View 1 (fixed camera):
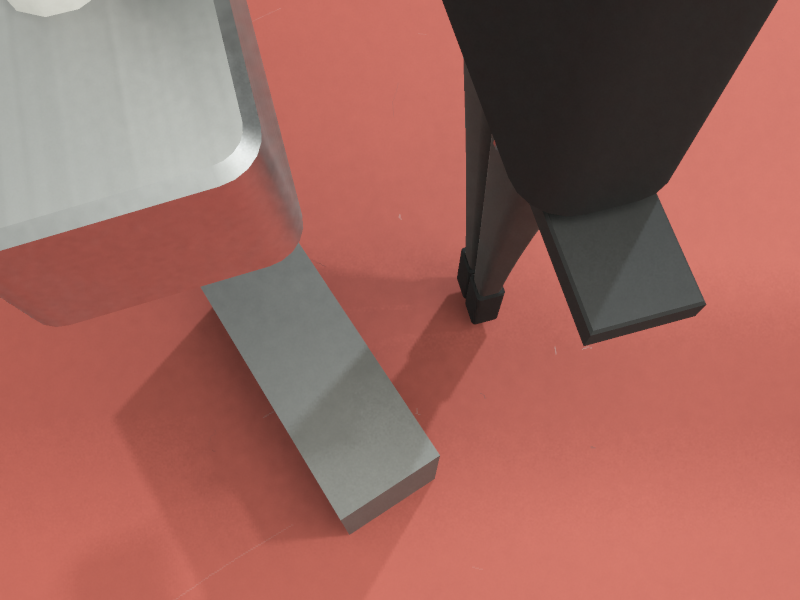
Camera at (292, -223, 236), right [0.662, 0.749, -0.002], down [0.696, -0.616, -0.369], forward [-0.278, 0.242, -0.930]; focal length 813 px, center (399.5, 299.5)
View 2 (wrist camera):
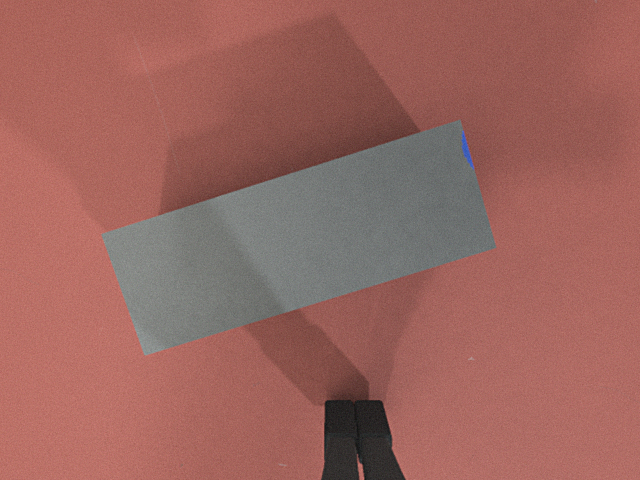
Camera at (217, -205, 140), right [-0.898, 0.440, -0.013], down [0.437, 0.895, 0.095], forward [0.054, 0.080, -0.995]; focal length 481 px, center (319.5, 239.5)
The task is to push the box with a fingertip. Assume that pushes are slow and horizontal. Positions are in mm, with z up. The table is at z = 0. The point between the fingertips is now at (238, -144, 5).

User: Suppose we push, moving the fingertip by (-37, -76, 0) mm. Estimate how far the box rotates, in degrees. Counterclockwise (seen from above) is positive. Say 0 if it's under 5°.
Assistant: 49
